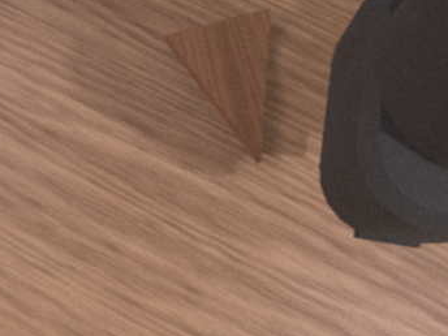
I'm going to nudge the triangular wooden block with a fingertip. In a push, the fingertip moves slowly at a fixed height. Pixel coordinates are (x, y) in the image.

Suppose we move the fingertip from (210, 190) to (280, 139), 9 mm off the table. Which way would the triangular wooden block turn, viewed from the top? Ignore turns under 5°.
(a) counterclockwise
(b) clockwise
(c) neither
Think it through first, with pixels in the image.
In the image, it goes mostly right.
The center of mass is at (231, 69).
The push's line passes below the center of mass.
Pushing right, below the center of mass, turns it counterclockwise.
Answer: a
